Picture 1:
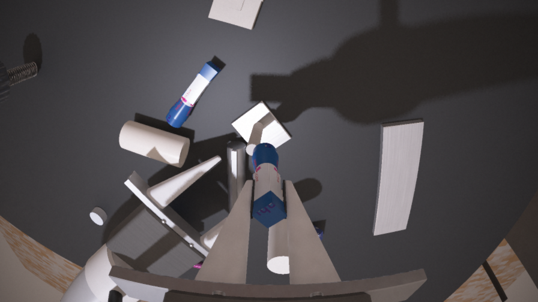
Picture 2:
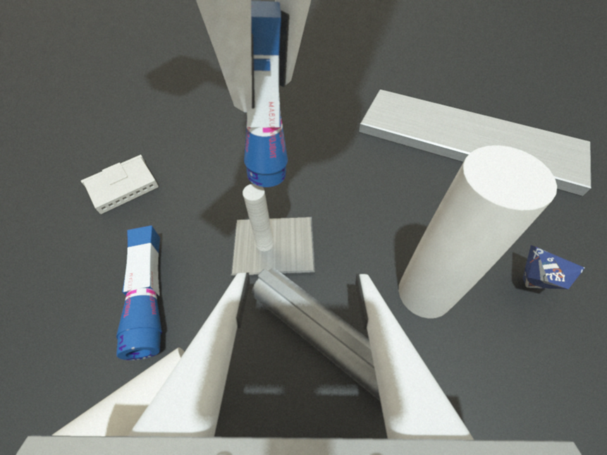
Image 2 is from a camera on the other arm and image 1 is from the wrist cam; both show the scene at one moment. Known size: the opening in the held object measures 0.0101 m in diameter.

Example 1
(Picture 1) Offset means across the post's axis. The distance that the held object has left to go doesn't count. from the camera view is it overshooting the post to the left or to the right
to the right
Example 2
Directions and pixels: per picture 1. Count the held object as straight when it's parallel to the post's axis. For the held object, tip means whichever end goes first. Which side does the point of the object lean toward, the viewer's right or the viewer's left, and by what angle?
The viewer's left, 6°
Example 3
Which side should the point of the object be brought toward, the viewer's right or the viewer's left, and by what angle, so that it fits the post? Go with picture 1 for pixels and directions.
The viewer's right, 6°
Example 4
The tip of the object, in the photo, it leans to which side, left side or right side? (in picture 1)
left
